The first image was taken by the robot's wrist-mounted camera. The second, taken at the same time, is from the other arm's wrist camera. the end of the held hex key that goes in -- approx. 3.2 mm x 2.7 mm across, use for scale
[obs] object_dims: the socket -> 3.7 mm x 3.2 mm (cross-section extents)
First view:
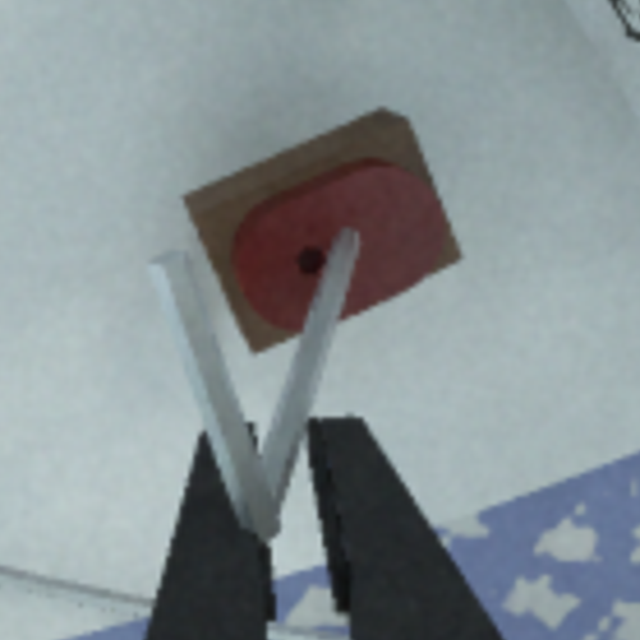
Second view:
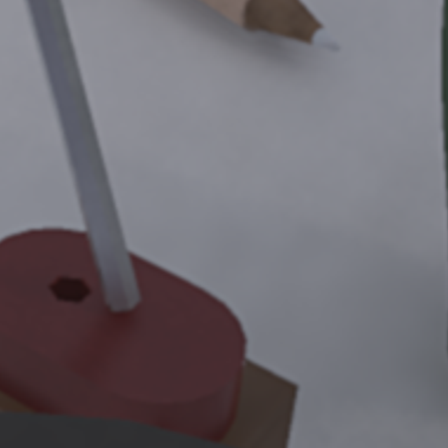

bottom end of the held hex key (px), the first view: (348, 238)
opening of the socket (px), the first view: (311, 261)
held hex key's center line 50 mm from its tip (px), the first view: (286, 432)
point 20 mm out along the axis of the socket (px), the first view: (346, 300)
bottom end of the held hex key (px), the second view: (123, 303)
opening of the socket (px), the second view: (70, 288)
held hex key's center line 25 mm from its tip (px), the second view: (56, 54)
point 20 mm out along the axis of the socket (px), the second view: (85, 111)
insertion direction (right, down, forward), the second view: [0.01, 0.82, 0.57]
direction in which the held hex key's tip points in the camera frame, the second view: [0.28, 0.89, 0.36]
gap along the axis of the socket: 1 mm
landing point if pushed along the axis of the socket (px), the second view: (123, 308)
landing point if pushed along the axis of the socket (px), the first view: (347, 237)
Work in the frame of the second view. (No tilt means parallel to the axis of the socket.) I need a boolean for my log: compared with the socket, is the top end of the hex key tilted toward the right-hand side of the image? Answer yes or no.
no
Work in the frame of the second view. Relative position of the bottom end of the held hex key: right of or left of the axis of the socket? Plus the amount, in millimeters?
right, 5 mm
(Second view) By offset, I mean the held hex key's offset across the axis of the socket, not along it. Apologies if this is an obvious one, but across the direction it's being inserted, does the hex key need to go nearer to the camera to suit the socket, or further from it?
further
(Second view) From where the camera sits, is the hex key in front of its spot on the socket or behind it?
in front
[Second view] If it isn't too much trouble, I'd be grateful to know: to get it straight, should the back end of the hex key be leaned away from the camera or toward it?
Toward
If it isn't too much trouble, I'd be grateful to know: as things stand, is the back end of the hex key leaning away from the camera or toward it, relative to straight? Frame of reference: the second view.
Away
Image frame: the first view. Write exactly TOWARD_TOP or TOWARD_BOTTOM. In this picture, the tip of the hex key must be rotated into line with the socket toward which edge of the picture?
TOWARD_BOTTOM
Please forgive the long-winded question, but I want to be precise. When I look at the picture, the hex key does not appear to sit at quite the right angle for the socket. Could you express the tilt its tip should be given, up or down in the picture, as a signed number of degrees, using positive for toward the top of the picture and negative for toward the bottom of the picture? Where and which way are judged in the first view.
-9°
